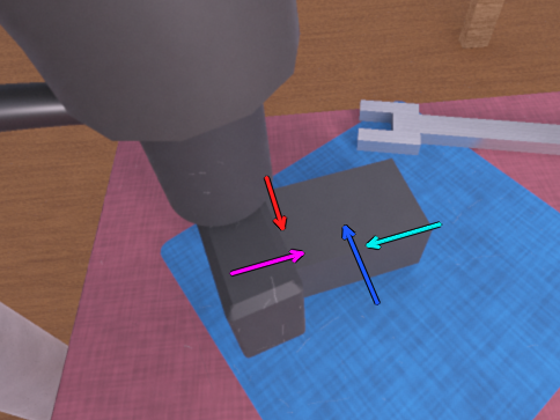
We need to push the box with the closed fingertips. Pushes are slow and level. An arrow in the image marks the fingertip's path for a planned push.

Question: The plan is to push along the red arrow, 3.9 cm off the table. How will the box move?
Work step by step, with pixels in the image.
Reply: The push goes from (266, 177) to (282, 228).
In the image, it goes mostly down.
The center of mass is at (339, 229). Projected to the push's height, it's at (340, 219).
The push's line passes left of the center of mass.
Pushing down, left of the center of mass, turns it counterclockwise.
Answer: It slides, and turns counterclockwise by about 25° (seen from above).
